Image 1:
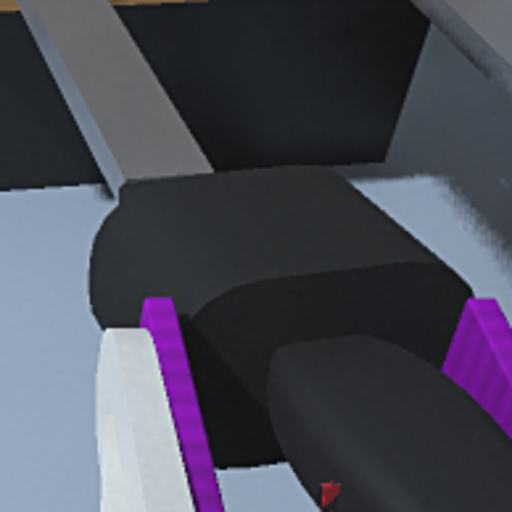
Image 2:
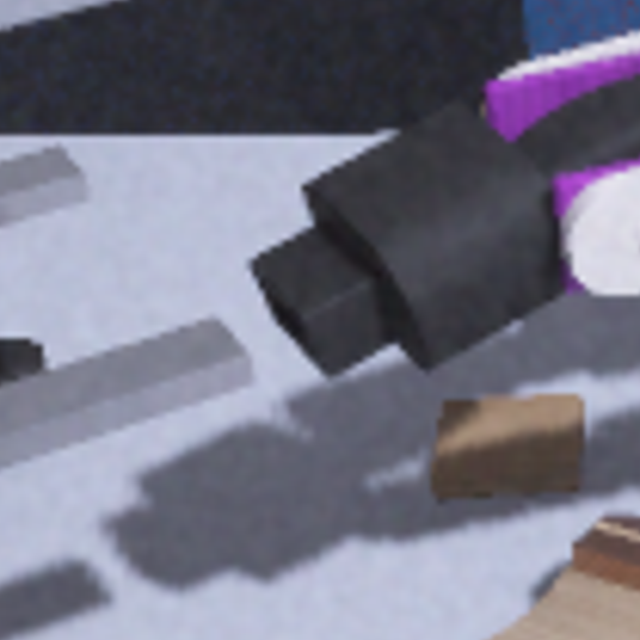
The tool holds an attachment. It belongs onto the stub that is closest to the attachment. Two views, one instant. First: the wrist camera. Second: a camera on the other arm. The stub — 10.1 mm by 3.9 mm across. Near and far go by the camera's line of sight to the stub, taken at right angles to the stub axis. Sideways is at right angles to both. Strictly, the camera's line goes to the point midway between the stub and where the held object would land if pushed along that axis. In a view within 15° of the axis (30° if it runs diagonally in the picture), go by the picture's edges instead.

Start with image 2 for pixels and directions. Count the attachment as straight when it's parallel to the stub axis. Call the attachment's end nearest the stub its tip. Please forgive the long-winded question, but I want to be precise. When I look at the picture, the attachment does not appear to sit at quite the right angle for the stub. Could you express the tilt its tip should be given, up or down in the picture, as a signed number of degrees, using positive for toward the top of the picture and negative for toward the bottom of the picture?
+11°
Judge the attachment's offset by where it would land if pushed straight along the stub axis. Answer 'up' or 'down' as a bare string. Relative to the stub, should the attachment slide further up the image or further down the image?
down
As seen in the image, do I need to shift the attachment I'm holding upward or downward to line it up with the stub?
downward
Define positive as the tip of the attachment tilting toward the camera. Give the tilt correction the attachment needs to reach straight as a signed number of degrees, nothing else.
6
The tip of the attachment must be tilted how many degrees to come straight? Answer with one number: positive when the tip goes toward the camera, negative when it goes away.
+6°
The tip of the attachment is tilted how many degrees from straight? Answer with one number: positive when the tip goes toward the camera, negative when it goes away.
-6°
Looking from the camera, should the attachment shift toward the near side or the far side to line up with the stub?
Far side
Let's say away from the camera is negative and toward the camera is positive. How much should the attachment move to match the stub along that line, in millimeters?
-0.9 mm
